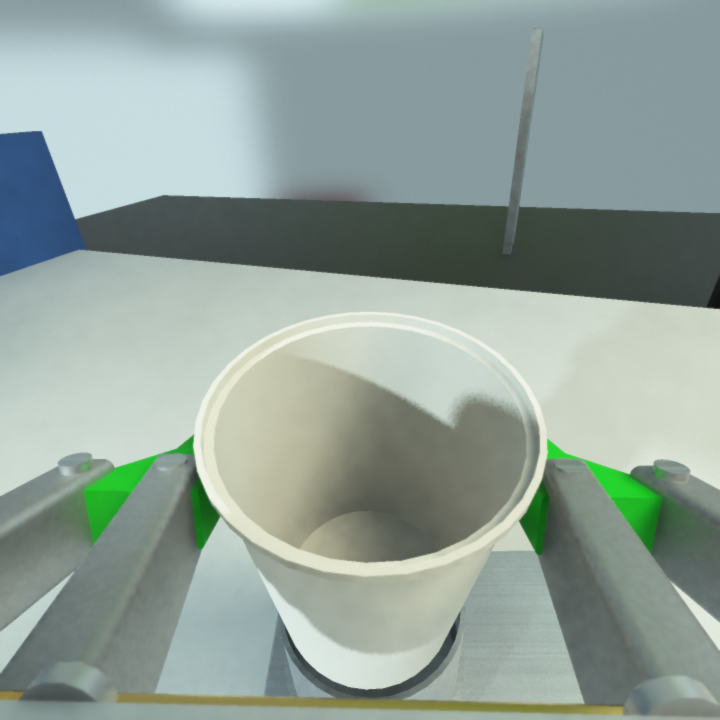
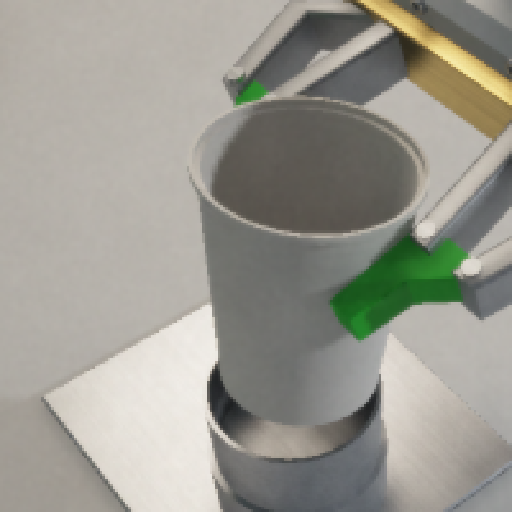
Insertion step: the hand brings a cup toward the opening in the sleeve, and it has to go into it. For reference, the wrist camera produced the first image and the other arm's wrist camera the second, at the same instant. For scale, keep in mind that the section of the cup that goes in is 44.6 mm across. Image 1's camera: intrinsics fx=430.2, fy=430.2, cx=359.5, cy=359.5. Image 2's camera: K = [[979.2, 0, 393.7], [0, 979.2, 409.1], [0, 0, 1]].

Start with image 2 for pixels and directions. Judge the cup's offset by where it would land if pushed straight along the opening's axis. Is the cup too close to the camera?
No.
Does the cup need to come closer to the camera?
Yes.
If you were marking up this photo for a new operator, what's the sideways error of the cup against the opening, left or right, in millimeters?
Right, 2.6 mm
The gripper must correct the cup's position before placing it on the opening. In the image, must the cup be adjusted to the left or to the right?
To the left
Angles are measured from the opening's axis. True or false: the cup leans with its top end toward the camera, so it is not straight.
False
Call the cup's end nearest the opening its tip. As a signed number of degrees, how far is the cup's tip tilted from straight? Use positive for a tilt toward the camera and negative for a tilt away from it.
+6°
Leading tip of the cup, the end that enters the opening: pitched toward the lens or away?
Toward the lens
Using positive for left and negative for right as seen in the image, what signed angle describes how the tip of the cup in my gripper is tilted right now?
6°
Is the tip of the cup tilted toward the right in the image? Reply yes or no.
no
